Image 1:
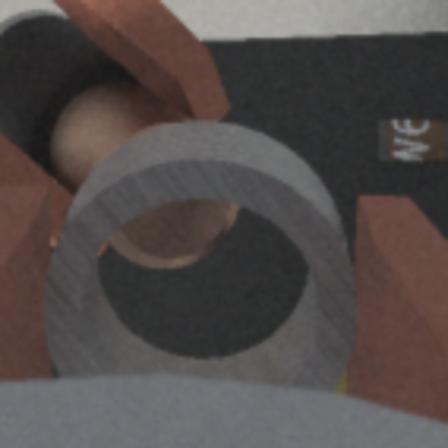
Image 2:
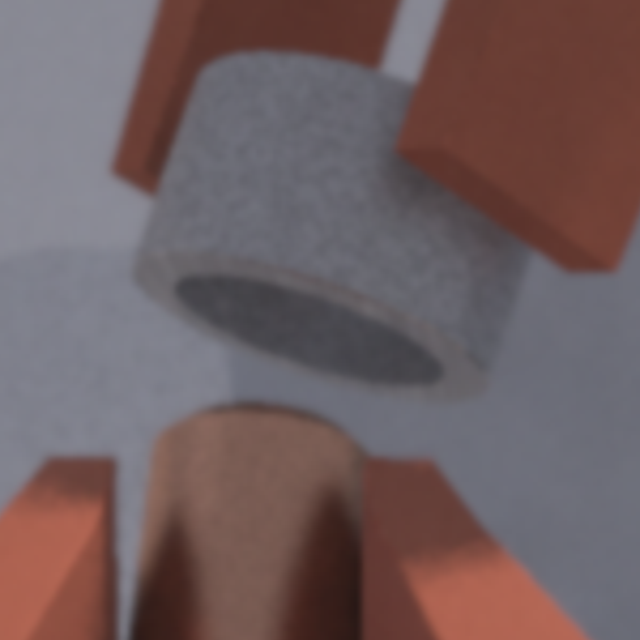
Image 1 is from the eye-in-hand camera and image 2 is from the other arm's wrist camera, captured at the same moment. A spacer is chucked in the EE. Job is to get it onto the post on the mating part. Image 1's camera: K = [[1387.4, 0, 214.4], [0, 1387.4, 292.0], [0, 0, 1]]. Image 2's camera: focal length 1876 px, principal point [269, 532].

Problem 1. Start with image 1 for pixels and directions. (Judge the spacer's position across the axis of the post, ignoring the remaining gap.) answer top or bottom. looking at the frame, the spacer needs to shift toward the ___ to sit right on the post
top

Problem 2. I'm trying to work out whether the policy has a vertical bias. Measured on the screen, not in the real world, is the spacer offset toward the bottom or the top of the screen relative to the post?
Bottom

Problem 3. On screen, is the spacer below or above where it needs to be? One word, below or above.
below

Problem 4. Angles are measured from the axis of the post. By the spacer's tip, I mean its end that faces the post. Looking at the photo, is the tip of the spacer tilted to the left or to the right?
To the right.
